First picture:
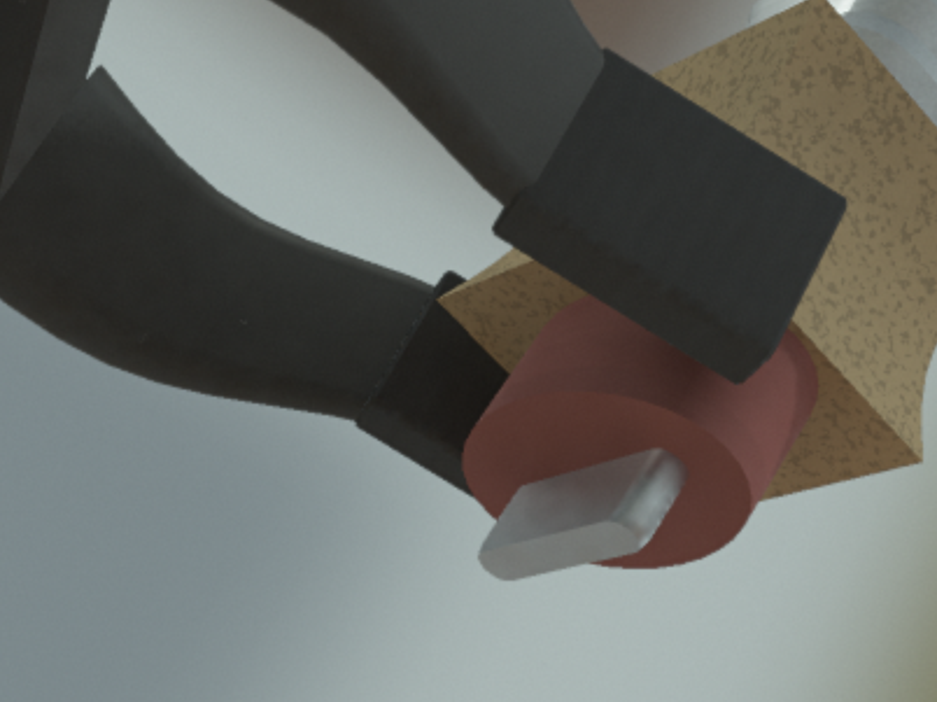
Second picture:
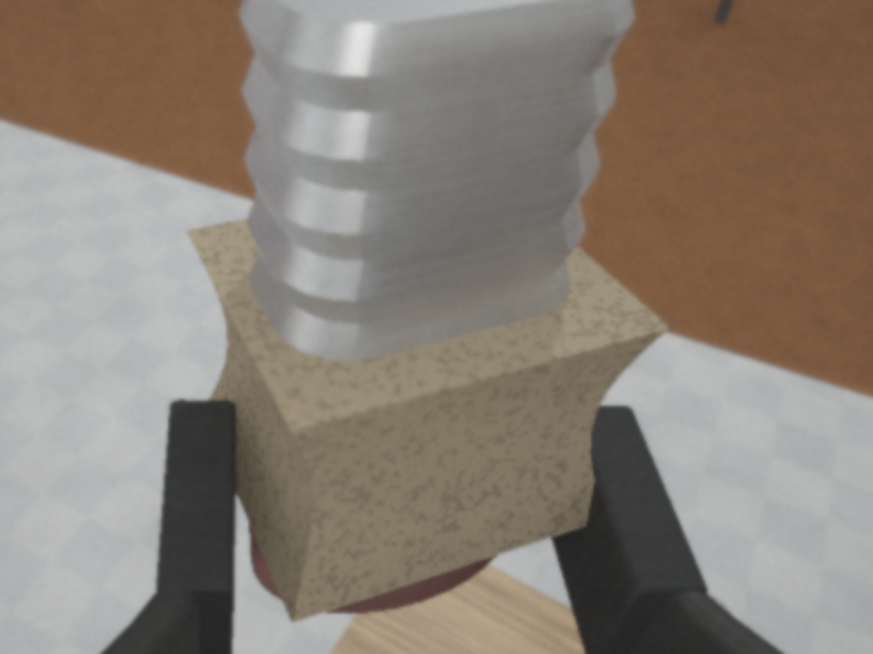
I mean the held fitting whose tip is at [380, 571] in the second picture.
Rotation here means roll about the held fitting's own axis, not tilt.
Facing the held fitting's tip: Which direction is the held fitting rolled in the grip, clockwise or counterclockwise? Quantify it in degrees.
18° clockwise
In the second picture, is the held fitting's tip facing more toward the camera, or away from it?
away
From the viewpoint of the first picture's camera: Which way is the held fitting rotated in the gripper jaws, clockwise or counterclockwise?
clockwise
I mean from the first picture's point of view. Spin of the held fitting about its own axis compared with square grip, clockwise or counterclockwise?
clockwise
